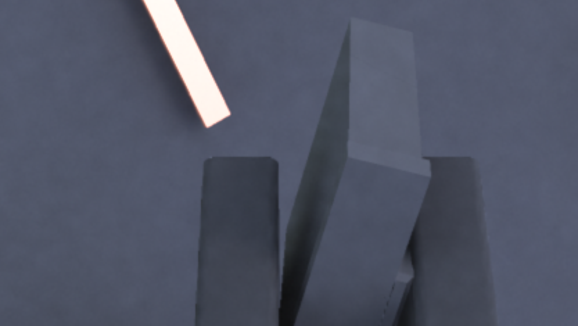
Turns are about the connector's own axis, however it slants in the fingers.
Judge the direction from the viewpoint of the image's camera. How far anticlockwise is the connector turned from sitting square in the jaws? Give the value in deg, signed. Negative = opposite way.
-14

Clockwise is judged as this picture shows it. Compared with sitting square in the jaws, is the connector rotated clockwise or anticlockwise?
Clockwise
